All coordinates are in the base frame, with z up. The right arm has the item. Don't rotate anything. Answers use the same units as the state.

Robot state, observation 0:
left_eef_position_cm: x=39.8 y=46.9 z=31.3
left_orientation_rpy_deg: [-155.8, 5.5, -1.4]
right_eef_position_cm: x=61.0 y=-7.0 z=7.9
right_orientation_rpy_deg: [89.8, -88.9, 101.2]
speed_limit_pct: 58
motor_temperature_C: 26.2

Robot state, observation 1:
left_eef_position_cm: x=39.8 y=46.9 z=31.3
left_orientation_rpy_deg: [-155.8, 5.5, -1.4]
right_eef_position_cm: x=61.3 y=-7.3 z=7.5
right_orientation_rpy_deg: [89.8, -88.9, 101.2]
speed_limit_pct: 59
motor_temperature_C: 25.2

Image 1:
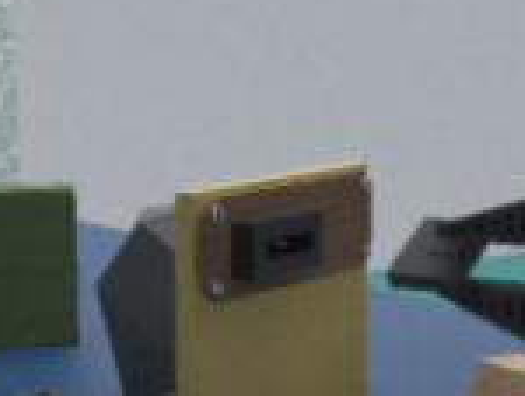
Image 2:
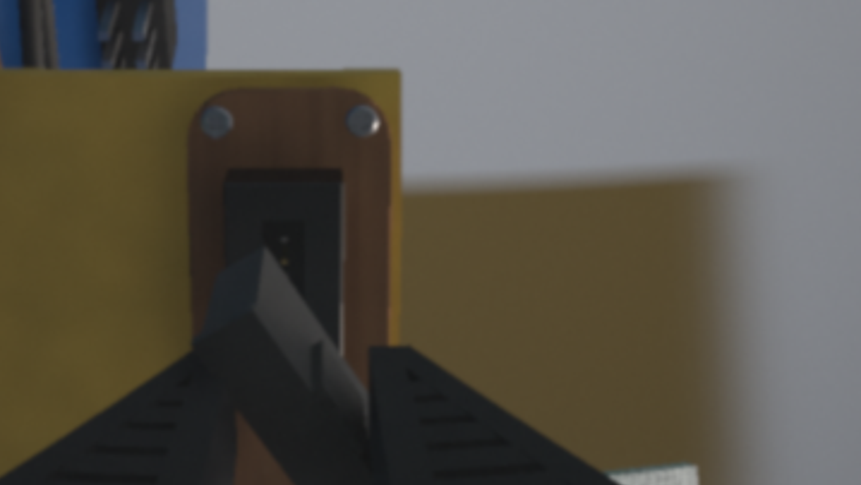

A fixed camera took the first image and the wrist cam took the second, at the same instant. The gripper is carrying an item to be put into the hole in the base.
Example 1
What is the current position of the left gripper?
x=39.8 y=46.9 z=31.3
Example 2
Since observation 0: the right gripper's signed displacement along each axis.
x=0.3 y=-0.3 z=-0.4
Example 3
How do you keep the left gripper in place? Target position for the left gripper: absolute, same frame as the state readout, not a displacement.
x=39.8 y=46.9 z=31.3
